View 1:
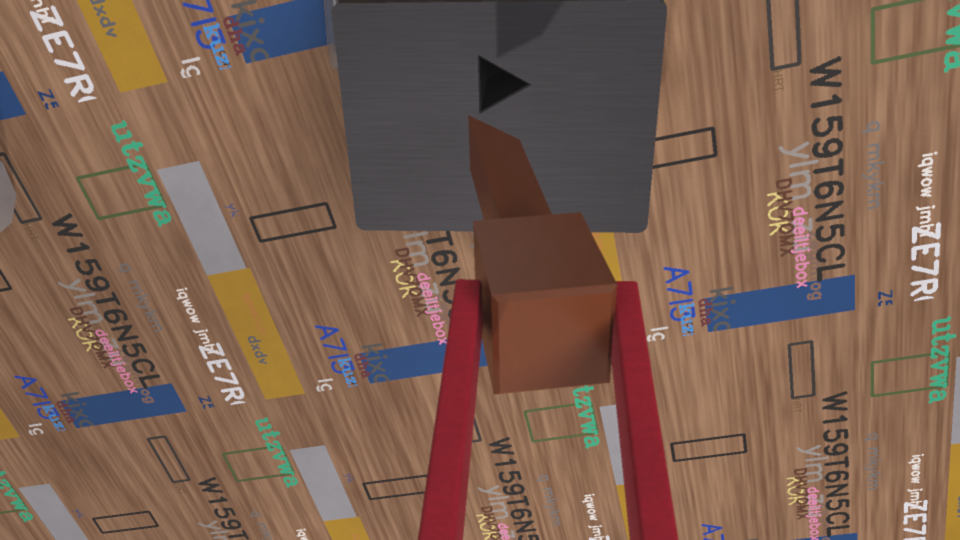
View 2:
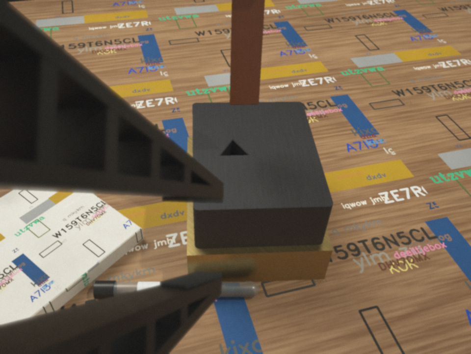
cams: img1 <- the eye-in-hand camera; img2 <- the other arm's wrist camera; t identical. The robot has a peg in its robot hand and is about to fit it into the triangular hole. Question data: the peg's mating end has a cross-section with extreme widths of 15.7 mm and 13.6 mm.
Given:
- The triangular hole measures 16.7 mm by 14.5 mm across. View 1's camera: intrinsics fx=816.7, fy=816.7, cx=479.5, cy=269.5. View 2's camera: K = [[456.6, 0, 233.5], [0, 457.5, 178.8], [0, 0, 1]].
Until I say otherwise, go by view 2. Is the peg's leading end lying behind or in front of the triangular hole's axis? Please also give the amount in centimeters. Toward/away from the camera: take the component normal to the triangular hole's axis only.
in front, 0.1 cm
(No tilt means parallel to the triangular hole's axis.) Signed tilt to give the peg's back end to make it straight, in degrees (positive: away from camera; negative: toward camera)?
-10.6°
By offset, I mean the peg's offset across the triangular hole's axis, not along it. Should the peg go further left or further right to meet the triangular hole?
left
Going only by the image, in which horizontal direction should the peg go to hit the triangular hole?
Leftward
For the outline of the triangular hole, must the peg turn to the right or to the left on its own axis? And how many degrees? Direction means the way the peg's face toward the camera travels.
left, 0.1 degrees
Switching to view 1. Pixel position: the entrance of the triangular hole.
(496, 84)
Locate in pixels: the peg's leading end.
(485, 140)
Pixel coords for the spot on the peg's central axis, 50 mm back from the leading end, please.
(515, 228)
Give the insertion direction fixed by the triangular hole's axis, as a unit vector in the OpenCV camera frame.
[0.06, -0.51, 0.86]
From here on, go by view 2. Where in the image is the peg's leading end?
(243, 101)
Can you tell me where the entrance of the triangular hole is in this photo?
(233, 149)
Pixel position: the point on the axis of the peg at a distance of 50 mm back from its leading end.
(247, 5)
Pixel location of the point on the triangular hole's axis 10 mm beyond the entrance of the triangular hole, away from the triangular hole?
(234, 136)
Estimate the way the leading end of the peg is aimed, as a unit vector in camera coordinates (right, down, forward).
[-0.02, 0.83, 0.55]
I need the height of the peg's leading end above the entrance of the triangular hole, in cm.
3.5 cm
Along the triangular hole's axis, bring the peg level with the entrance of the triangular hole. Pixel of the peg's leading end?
(240, 150)
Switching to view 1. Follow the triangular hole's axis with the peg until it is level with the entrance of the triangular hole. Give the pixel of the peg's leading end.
(492, 97)
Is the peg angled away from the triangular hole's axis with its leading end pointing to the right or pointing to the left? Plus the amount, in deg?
left, 10.5 degrees
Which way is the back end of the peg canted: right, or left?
It's canted right.
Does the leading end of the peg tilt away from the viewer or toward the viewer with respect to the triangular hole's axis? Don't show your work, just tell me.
away
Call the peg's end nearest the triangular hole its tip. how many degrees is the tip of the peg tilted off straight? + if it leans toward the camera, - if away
-1.6°
